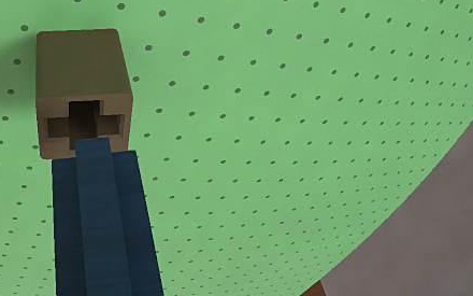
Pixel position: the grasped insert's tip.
x=94, y=161
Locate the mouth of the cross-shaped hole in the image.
x=84, y=129
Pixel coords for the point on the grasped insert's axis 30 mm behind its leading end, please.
x=107, y=273
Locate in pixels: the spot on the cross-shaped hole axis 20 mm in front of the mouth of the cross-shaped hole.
x=90, y=186
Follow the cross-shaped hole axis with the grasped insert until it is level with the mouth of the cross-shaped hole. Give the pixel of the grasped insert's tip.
x=88, y=107
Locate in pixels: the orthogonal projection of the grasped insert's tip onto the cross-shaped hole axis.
x=89, y=182
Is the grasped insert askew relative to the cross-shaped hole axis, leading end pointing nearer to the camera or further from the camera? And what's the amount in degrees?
0°
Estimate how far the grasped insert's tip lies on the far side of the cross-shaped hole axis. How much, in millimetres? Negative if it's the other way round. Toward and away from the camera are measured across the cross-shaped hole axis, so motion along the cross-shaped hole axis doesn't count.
-8.4
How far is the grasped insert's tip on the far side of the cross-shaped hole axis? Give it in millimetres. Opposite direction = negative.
-8.4
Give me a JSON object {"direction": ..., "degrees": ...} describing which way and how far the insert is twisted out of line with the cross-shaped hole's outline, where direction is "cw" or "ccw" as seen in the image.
{"direction": "ccw", "degrees": 5}
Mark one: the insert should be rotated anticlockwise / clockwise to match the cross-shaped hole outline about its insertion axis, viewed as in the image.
clockwise
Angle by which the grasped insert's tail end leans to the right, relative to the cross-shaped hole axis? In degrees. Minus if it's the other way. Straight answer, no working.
0
